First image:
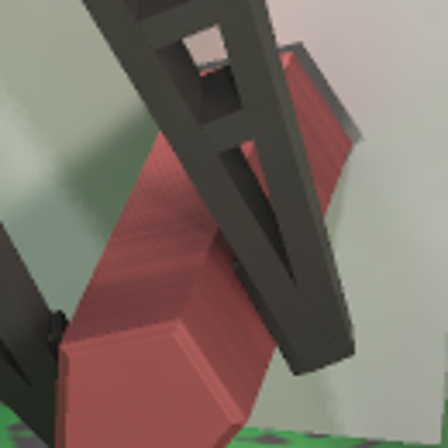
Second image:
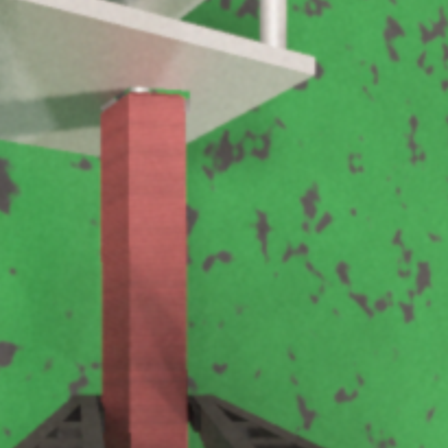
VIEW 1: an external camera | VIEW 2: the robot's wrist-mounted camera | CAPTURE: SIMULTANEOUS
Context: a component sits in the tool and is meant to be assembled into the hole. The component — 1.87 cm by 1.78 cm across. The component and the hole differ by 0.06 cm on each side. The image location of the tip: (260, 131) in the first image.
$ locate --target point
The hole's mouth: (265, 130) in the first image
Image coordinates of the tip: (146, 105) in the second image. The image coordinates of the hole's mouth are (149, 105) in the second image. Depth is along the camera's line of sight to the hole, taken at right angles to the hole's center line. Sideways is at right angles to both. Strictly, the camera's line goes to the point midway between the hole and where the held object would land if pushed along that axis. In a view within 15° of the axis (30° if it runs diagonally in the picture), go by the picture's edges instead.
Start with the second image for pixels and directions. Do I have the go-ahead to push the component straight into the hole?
Yes. It's lined up and straight, so guide it straight in.
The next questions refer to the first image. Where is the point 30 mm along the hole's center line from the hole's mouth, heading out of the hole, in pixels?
(227, 217)
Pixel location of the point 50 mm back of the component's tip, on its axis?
(196, 282)
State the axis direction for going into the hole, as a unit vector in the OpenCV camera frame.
[0.15, -0.28, 0.95]
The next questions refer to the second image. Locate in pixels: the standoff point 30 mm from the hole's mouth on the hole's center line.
(149, 247)
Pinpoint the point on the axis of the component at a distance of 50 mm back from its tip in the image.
(148, 343)
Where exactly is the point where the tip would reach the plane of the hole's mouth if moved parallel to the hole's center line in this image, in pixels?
(146, 105)
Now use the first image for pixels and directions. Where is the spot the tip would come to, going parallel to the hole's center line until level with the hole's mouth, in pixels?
(260, 130)
